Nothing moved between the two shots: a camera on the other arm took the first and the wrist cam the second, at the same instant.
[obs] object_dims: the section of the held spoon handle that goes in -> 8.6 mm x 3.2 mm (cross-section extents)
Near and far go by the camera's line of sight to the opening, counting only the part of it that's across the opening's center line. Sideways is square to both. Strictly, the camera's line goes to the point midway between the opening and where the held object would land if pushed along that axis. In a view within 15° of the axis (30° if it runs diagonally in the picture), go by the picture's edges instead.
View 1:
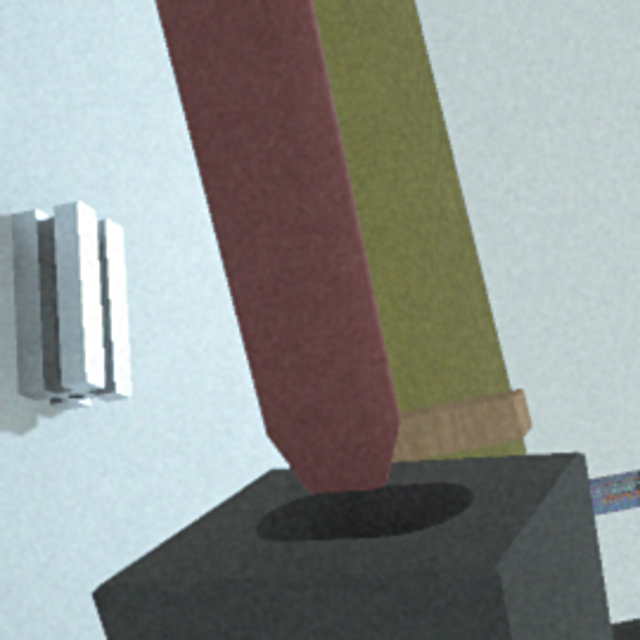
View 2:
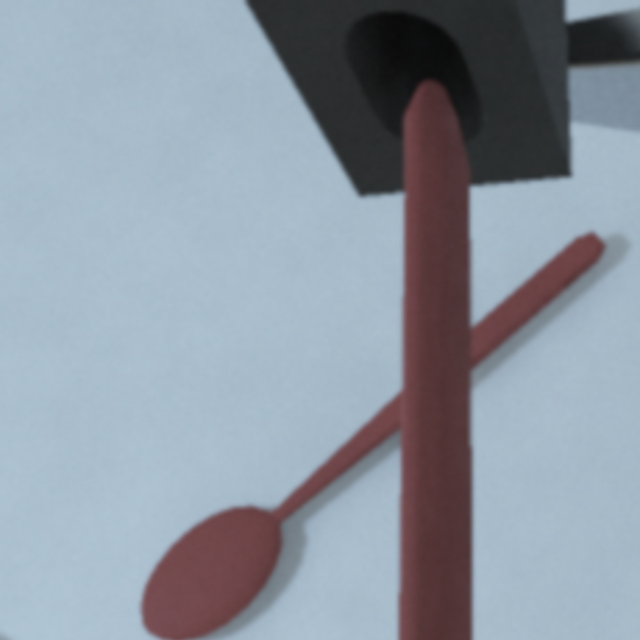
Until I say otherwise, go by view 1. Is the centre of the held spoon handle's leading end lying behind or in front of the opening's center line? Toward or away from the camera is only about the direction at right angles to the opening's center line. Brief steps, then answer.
View 1: leading end at (347, 485), opening at (366, 510)
View 2: leading end at (439, 105), opening at (417, 84)
Let g be the gap along the axis, d the offset away from view 1's camera, and s the offset to the right in view 1
s ≈ -0.7 mm
In view 1 it looks 1.8 mm out along the axis: 0.94 g + 0.34 d = 1.8
In view 2 it looks 1.7 mm across the axis (right is positive): -0.65 d - 0.76 s = 1.7
Solving: g = 2.6 mm, d = -1.8 mm
So: In front
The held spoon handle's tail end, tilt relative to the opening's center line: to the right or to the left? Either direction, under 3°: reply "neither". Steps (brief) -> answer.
Leading end at (347, 485)
20 mm back along its center line: (273, 168)
If it were straight, that would be at (273, 168)
The difference has a component of 0.0 px to the right
At about 18.66 px/mm, that's 0.0 / 18.66 = 0.0 mm
Its tail end leans asin(0.0 / 20) = 0° that way
So: neither
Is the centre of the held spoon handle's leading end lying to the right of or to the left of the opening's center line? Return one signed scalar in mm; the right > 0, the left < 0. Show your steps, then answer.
Leading end at (347, 485), opening at (366, 510)
Gap along the axis ≈ 2.5 mm
Pushed straight in, it lands at (356, 521)
Its miss has a component of 12.1 px to the left
Scale that way ≈ 16.26 px/mm
Offset = 12.1 / 16.26 = 0.7 mm
So: -0.7
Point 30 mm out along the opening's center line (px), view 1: (256, 33)
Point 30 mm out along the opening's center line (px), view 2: (414, 406)
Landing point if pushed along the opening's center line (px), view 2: (439, 81)
